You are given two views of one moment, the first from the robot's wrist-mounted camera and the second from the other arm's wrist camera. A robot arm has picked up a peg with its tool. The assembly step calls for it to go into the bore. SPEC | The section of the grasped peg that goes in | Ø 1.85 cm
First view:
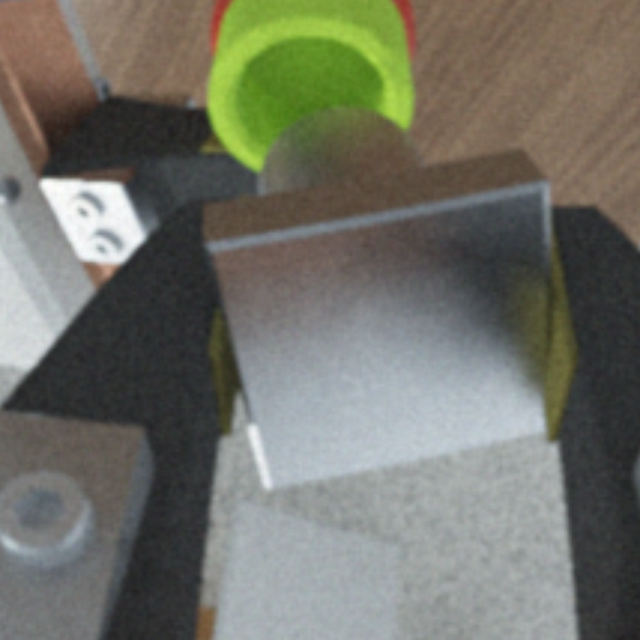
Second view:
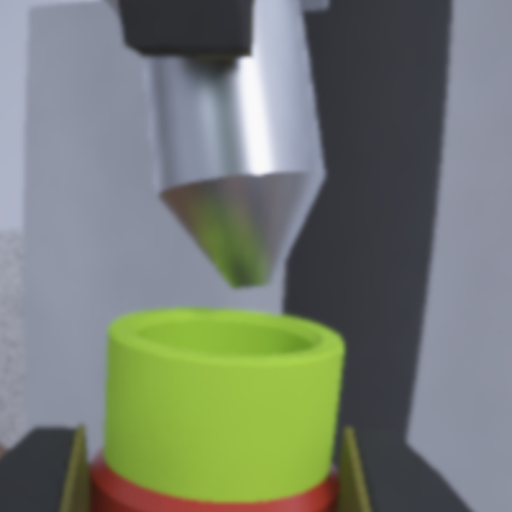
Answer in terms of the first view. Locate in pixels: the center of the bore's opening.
(310, 106)
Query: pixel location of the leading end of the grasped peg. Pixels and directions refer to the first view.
(328, 142)
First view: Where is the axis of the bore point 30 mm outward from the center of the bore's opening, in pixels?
(306, 278)
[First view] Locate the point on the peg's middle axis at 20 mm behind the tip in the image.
(354, 222)
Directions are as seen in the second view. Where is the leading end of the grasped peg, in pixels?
(252, 287)
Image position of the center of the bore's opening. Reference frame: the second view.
(225, 330)
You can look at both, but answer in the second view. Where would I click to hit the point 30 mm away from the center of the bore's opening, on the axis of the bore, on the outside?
(244, 50)
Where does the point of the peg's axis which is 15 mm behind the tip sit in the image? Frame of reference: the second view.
(236, 152)
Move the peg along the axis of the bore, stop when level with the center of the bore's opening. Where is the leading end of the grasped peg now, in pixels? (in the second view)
(249, 328)
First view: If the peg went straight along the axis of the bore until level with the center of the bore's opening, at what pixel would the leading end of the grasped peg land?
(328, 120)
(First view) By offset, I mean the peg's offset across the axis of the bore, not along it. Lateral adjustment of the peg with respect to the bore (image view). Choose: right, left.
Left
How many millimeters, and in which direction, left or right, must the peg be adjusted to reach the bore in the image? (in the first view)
2.2 mm, left
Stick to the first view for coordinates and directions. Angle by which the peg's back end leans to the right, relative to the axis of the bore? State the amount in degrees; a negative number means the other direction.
7
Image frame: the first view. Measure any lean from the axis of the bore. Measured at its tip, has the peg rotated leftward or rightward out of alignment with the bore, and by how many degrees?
Leftward, 7°
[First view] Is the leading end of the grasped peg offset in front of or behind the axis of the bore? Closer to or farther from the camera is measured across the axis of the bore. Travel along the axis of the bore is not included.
behind
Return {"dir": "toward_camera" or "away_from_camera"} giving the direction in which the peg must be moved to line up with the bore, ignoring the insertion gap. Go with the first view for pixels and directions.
{"dir": "toward_camera"}
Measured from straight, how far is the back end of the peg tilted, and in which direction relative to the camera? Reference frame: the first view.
12°, toward the camera
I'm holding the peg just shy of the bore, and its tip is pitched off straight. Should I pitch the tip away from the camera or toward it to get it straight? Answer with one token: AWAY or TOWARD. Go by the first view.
TOWARD
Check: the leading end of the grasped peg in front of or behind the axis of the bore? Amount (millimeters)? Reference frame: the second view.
1.8 mm behind
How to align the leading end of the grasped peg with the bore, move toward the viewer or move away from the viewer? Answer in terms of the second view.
toward
